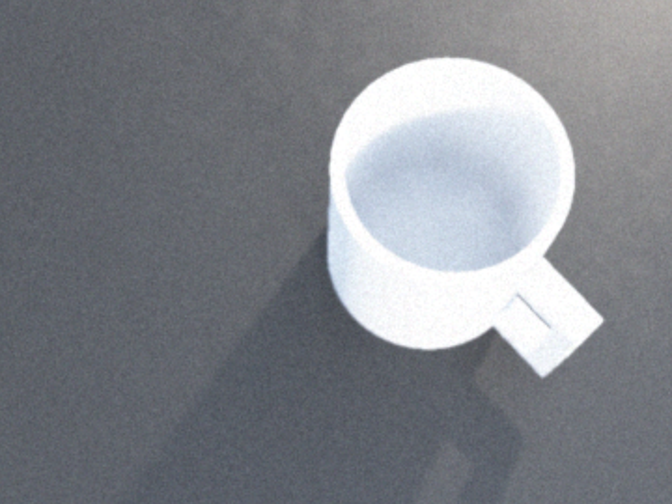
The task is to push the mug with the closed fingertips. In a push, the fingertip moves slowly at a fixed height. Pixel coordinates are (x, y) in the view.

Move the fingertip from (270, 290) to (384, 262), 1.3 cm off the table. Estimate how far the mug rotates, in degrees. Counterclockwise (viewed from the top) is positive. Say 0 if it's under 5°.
0
